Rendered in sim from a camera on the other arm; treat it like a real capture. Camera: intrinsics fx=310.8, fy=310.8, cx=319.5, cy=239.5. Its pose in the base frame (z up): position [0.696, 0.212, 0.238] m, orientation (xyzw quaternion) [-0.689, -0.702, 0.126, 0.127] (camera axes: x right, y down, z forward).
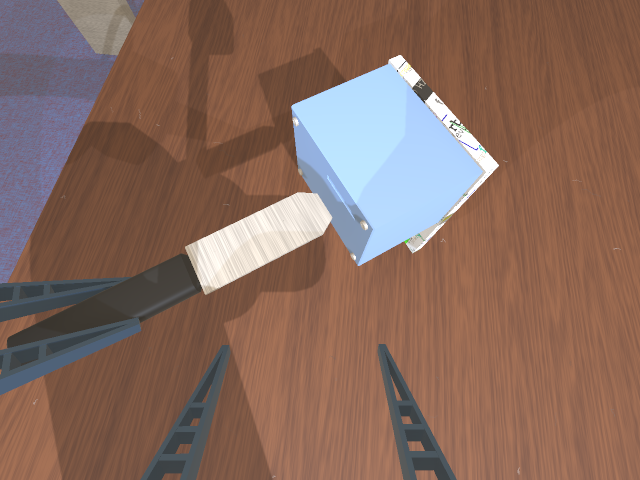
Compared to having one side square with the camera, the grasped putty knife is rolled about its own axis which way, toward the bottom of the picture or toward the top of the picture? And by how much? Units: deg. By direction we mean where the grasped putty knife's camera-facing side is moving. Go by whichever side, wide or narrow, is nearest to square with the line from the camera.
23 deg up

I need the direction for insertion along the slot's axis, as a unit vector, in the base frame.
[-0.50, 0.86, 0.00]

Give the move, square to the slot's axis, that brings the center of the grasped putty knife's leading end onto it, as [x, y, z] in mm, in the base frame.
[0.0, 0.0, 0.4]

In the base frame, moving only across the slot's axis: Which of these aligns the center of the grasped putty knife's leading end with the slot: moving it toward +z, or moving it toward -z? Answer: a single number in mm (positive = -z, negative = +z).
-0.4

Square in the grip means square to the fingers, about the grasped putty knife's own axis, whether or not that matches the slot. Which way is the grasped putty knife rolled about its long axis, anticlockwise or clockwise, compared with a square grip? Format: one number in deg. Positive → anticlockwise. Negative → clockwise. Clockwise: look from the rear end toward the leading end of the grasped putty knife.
-18
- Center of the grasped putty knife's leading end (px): (324, 205)
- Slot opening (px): (340, 197)
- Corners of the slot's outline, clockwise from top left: (327, 175), (355, 217), (354, 219), (327, 178)
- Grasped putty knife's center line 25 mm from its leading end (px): (278, 228)
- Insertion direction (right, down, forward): [0.87, -0.45, 0.18]
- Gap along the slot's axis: 9.0 mm
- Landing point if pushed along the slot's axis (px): (340, 197)
